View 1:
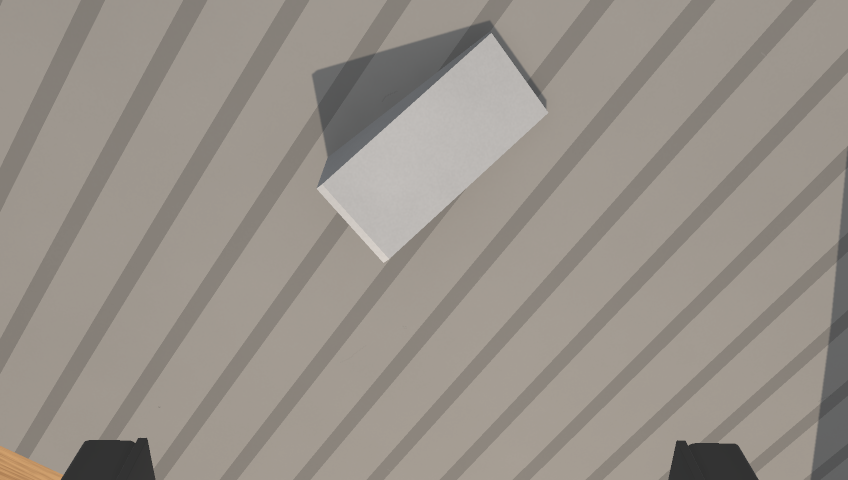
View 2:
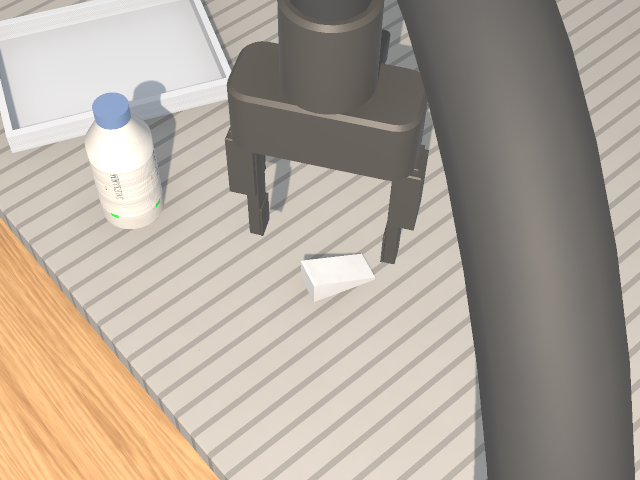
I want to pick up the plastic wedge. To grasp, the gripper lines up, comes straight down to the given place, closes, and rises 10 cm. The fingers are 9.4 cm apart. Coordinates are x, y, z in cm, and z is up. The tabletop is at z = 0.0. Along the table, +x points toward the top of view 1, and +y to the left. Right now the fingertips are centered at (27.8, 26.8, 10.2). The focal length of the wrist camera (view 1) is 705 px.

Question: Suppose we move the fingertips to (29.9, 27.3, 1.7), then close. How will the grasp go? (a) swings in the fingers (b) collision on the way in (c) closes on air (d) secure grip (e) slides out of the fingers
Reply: e
